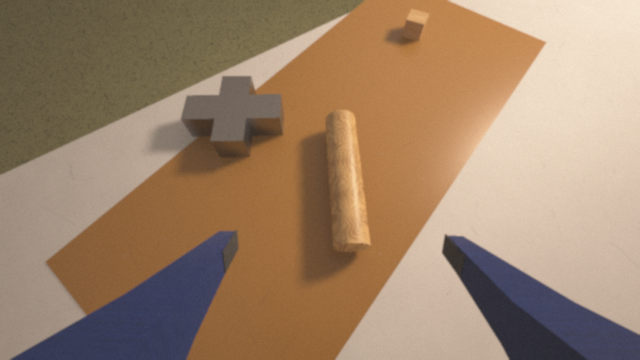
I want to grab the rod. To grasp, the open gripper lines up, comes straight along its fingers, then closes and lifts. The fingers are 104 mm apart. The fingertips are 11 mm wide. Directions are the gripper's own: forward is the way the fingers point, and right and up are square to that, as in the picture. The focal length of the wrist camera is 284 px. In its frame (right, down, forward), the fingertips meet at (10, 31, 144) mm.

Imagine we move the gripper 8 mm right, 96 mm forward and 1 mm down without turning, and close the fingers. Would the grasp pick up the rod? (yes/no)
no
